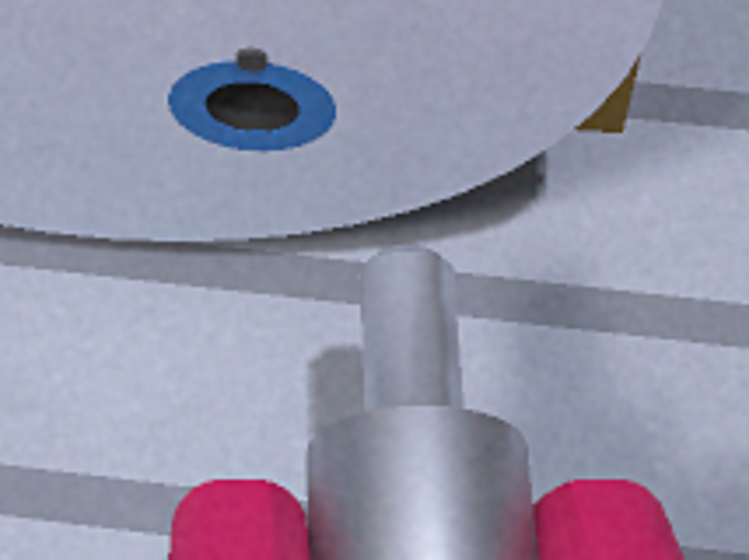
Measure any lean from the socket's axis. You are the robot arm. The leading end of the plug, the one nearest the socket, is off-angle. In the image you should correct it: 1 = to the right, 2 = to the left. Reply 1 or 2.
1

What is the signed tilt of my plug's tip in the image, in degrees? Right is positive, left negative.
-4°

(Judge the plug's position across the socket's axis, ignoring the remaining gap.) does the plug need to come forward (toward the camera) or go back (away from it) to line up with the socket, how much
back, 3 mm

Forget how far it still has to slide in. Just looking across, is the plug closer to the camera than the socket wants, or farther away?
closer

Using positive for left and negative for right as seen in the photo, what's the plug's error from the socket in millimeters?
-10 mm

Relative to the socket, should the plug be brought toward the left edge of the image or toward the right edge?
It should be brought toward the left edge.

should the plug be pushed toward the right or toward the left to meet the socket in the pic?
toward the left
